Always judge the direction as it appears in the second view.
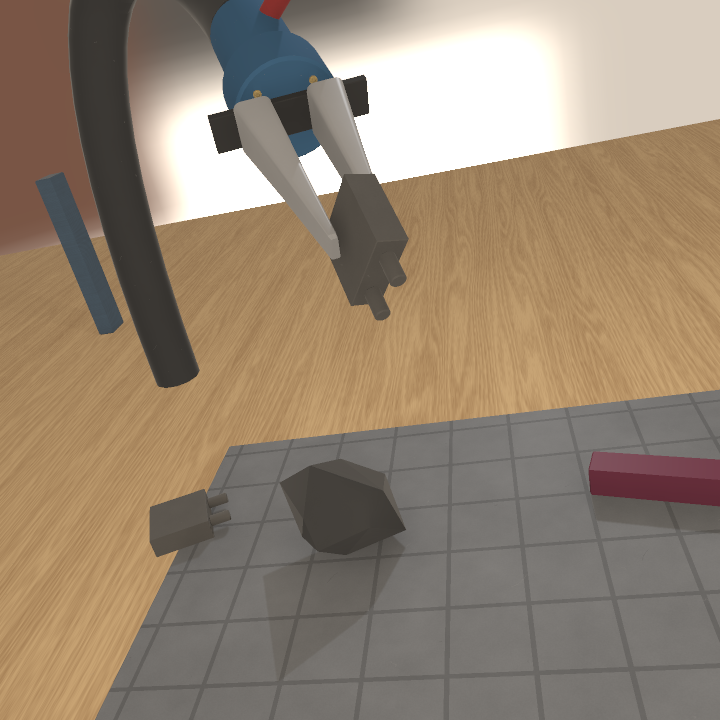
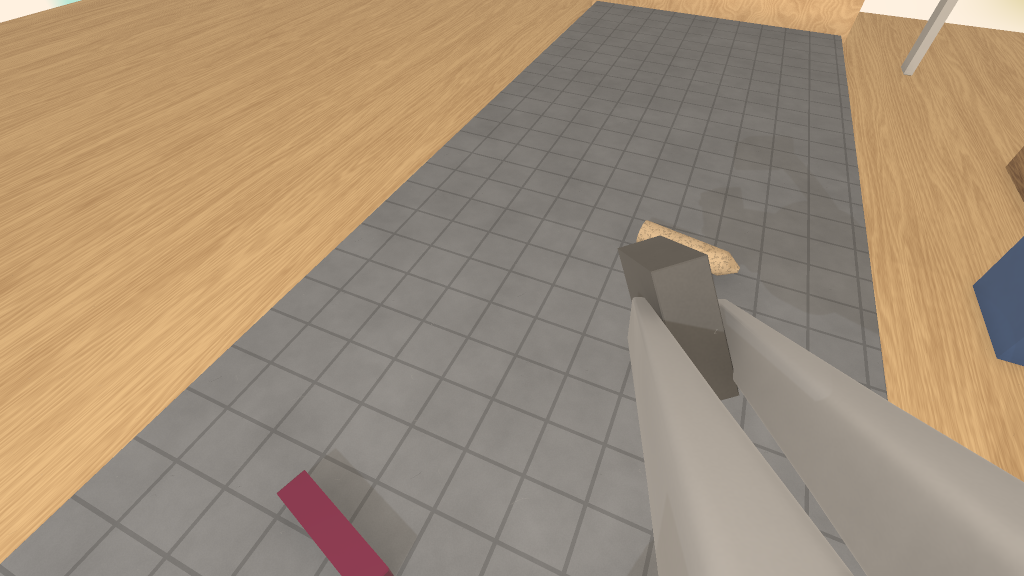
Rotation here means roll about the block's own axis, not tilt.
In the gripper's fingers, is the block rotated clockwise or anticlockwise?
anticlockwise
